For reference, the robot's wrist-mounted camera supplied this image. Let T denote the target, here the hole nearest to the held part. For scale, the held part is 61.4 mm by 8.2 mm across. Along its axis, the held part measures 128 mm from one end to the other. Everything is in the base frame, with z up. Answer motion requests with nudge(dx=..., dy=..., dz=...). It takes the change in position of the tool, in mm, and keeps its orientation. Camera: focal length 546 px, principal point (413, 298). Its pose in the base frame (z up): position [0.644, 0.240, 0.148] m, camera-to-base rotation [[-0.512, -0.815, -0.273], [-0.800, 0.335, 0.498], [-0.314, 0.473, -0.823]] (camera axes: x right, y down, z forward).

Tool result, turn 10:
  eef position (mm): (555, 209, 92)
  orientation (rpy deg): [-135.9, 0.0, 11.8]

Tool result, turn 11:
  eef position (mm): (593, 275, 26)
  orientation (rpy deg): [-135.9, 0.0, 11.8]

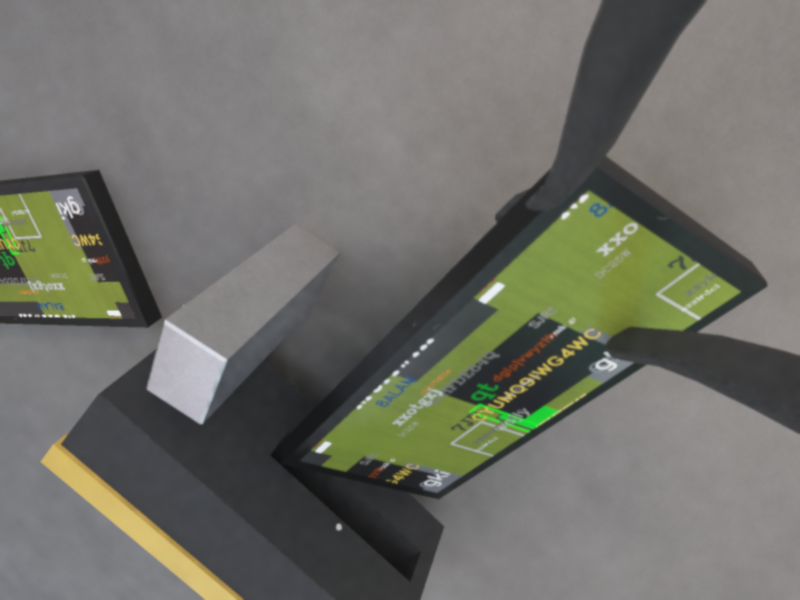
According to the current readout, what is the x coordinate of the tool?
593
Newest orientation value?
[-135.9, 0.0, 11.8]
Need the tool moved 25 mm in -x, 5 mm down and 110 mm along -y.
nudge(dx=-25, dy=-110, dz=-5)
